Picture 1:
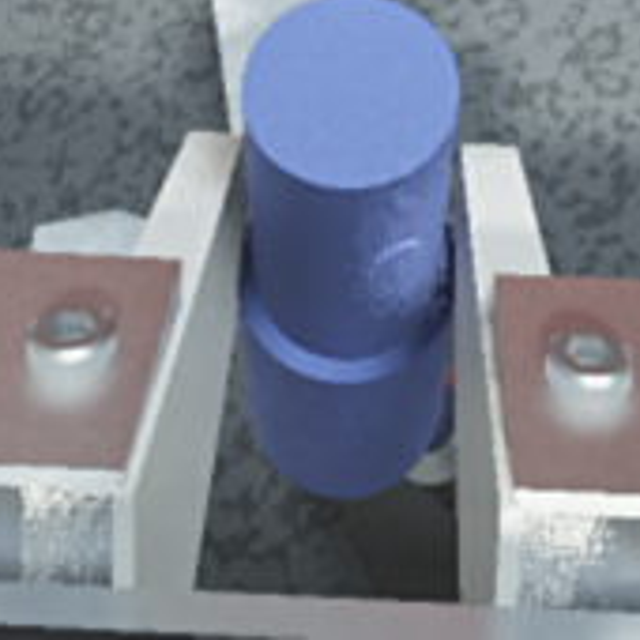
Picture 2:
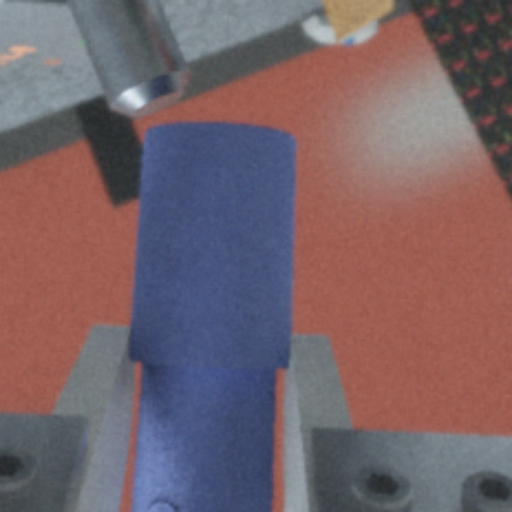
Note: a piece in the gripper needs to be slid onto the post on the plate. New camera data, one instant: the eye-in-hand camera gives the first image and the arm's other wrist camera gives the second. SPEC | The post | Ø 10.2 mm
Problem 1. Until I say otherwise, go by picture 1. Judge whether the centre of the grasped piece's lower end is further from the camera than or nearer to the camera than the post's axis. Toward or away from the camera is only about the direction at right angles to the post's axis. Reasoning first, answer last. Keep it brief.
Picture 1: leading end at (345, 391), post at (427, 415)
Picture 2: leading end at (220, 135), post at (156, 104)
Let g be the gap along the axis, d the offset away from picture 1's camera, and s the offset downward in picture 1
s ≈ 3.2 mm
In picture 1 it looks 6.9 mm out along the axis: 0.52 g + 0.86 d - 0.02 s = 6.9
In picture 2 it looks 6.1 mm out along the axis: 0.98 g + 0.14 d - 0.16 s = 6.1
Solving: g = 6.1 mm, d = 4.4 mm
So: further

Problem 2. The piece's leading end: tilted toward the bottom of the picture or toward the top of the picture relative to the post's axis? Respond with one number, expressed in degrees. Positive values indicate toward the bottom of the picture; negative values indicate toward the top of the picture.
17

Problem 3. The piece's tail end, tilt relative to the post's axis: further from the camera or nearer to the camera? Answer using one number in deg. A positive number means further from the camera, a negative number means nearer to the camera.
-21

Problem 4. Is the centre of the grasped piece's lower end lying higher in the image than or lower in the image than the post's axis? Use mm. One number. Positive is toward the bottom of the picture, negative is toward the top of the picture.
3.2

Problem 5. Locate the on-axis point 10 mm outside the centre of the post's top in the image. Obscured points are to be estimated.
(381, 372)

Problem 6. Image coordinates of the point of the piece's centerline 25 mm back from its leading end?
(347, 262)

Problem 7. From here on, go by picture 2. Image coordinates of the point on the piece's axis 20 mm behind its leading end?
(211, 318)

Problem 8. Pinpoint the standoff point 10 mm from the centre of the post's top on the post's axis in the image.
(190, 184)

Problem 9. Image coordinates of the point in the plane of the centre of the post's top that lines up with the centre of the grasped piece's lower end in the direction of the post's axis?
(199, 87)

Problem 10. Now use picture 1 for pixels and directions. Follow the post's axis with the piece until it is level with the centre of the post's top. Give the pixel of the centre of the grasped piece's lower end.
(374, 416)
